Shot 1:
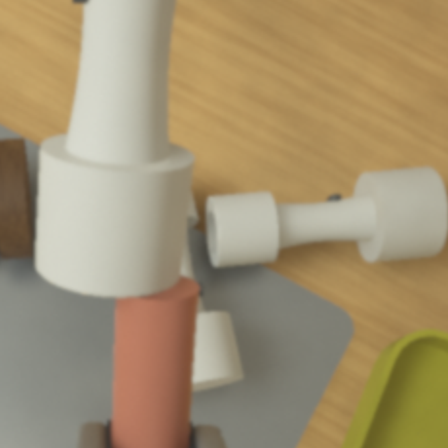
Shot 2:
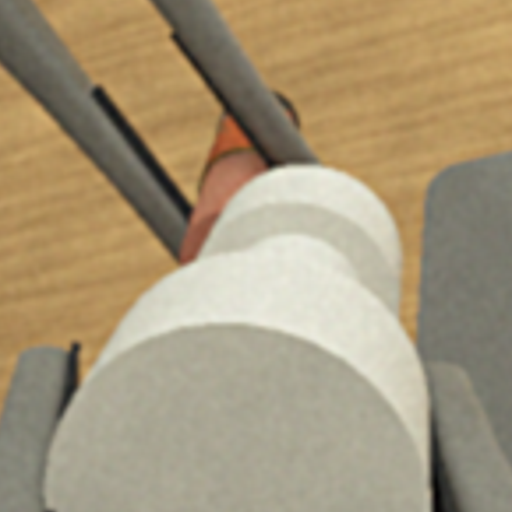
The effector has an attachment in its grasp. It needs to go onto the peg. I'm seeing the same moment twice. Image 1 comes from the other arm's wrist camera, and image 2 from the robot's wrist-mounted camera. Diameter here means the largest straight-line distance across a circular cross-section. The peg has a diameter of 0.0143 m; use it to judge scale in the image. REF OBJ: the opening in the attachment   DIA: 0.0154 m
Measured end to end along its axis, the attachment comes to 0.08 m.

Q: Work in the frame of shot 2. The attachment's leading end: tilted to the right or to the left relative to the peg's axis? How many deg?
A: right, 3.9 deg
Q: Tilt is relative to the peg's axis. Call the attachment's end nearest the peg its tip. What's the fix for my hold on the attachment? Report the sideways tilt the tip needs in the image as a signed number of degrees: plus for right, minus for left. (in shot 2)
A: -3.9°
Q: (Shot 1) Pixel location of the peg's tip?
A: (157, 285)
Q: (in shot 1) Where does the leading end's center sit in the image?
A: (108, 268)
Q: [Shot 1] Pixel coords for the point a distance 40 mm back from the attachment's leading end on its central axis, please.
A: (127, 32)
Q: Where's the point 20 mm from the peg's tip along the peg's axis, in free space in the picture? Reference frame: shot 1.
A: (163, 170)
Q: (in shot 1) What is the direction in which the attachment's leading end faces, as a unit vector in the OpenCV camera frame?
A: [-0.07, 0.90, 0.43]
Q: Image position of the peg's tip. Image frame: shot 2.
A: (232, 260)
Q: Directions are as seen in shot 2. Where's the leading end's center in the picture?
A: (305, 257)
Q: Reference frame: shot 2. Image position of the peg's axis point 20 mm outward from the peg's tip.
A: (223, 304)
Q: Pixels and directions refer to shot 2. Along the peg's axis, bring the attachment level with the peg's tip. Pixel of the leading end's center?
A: (305, 255)
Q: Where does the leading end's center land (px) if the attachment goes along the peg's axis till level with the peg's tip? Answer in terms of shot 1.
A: (107, 273)
